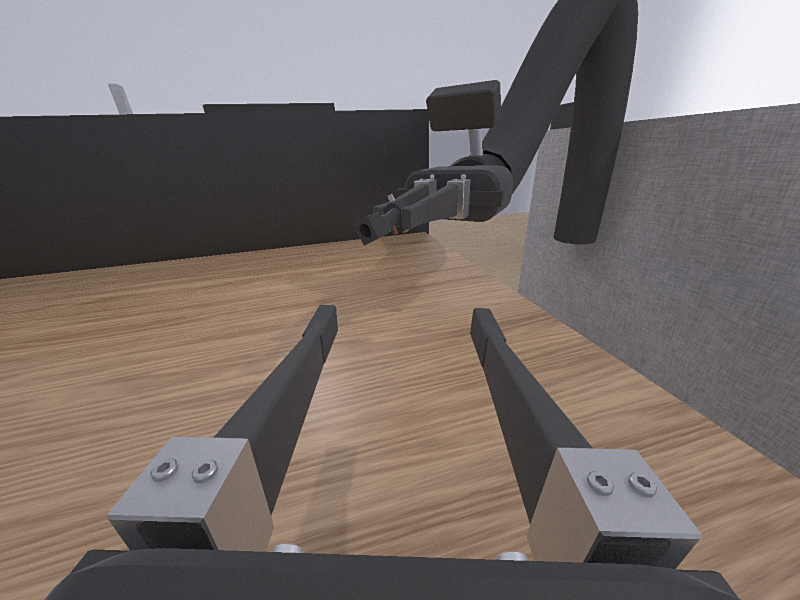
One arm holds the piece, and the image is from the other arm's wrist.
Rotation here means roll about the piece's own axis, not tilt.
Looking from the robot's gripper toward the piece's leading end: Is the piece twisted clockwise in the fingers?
Yes
